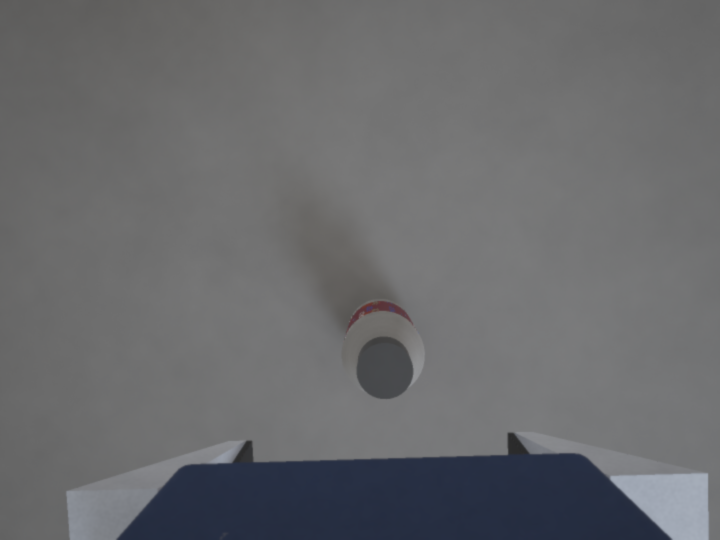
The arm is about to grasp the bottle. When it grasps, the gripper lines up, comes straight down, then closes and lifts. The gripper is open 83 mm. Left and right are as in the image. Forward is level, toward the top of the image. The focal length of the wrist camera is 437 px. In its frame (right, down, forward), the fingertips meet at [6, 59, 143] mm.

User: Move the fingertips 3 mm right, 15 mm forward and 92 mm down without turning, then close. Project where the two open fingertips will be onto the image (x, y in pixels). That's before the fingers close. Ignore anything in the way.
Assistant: [303, 346] and [458, 340]

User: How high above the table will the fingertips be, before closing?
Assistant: 90 mm

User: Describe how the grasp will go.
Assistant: It's held firmly, and lifts cleanly.

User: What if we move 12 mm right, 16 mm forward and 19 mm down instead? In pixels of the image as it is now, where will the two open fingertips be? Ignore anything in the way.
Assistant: [298, 385] and [523, 378]

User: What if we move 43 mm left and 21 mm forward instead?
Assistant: [123, 388] and [374, 380]

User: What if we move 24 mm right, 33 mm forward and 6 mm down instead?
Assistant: [328, 349] and [576, 340]
